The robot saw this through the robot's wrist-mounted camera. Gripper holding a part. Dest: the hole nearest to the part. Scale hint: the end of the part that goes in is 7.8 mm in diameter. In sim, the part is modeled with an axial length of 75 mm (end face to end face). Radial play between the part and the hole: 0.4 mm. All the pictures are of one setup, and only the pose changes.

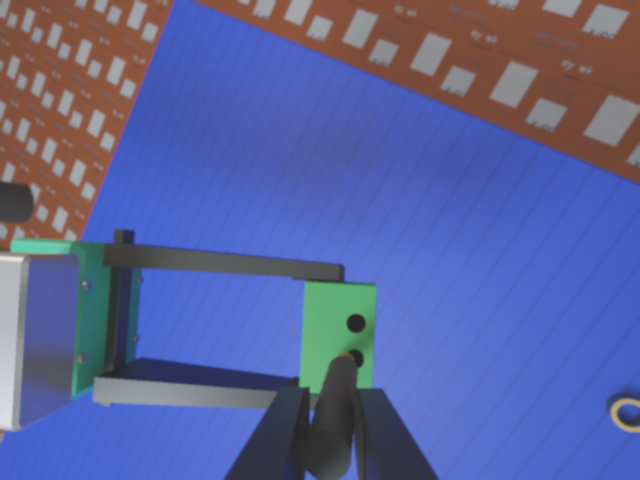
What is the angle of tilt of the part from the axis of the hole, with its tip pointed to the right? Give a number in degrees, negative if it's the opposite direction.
3

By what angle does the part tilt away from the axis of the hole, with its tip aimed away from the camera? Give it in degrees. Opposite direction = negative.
0

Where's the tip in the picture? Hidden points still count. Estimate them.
(345, 360)

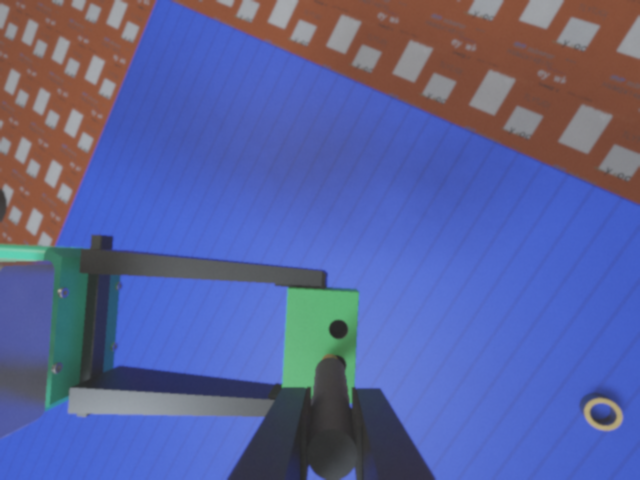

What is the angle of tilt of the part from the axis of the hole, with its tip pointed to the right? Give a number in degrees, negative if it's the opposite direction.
0

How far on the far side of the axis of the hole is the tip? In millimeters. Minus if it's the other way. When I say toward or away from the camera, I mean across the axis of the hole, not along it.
-1.8

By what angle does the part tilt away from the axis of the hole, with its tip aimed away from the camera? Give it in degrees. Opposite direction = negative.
0

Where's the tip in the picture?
(329, 362)

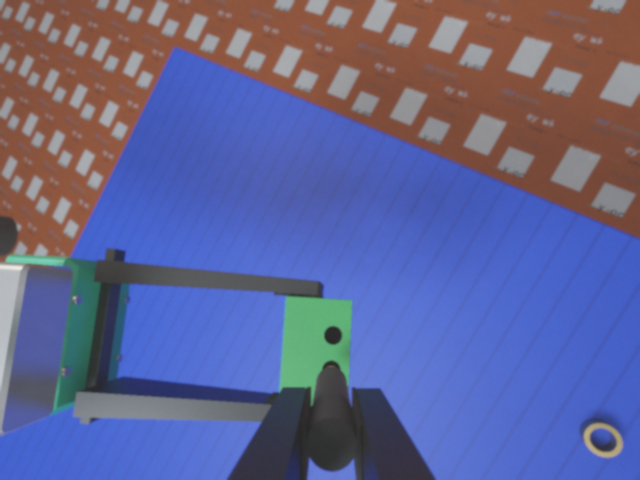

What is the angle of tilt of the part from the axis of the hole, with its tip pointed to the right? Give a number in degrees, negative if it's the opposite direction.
0

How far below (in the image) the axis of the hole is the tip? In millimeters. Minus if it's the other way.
-0.1

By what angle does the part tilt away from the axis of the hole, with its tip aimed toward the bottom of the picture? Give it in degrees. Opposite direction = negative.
0

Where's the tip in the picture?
(331, 374)

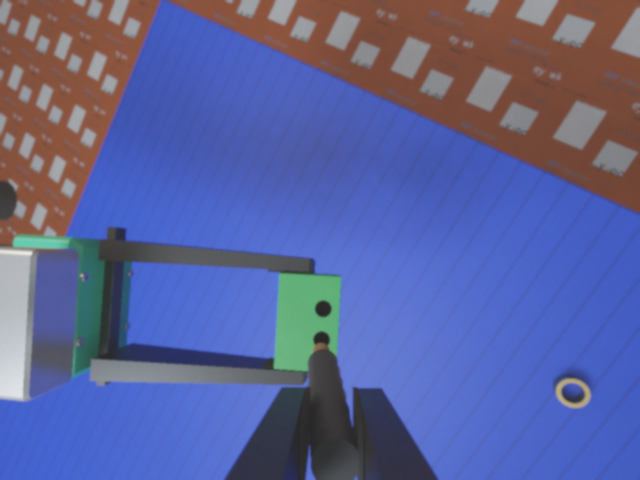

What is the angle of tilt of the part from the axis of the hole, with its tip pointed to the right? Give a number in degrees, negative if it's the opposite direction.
-4

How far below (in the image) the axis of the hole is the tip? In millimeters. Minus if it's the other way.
-1.4

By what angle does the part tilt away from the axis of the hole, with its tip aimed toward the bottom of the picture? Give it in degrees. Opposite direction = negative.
-4

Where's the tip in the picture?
(321, 351)
